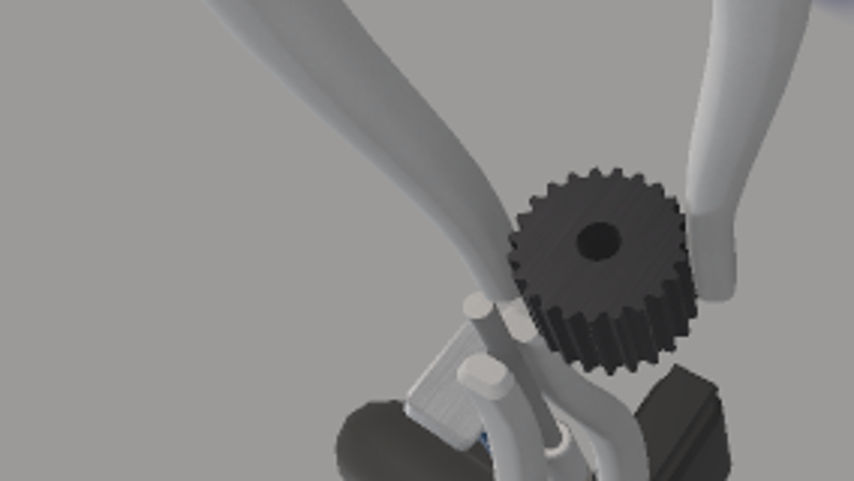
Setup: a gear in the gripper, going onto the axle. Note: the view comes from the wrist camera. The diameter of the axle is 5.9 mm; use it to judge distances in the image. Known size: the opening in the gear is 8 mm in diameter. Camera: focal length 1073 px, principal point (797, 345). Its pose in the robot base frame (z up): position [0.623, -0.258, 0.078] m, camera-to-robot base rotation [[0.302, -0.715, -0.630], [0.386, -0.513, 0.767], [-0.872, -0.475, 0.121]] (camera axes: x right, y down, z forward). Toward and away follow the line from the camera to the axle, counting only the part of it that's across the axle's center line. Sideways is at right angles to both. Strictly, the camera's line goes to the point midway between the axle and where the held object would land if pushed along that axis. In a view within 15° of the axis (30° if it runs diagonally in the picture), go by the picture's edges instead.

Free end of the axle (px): (478, 305)
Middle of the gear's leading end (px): (617, 300)
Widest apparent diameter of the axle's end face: 32 px
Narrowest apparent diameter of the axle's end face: 26 px
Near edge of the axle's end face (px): (482, 317)
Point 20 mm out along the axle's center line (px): (447, 249)
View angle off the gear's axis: 31 degrees
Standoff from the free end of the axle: 0.2 mm
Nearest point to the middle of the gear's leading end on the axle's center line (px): (477, 304)
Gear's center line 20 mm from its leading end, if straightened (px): (599, 244)
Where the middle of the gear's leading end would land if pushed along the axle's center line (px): (617, 300)
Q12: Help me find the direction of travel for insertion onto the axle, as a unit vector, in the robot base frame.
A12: [-0.89, 0.45, -0.11]
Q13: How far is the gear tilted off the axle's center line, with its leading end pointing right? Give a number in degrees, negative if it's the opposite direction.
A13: 0
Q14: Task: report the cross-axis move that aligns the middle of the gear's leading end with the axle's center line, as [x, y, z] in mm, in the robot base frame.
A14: [-8.4, -11.0, 22.7]
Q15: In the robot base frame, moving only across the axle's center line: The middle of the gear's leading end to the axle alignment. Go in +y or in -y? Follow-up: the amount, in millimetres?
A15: -y, 11.0 mm
